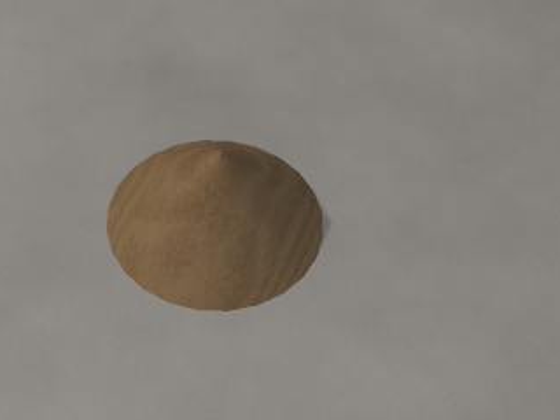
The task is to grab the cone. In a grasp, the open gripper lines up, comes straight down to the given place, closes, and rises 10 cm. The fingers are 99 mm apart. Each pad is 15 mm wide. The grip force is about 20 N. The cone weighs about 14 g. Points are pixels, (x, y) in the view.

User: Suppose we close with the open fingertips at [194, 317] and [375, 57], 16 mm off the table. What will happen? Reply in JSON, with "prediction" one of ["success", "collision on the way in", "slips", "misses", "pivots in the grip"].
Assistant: {"prediction": "slips"}
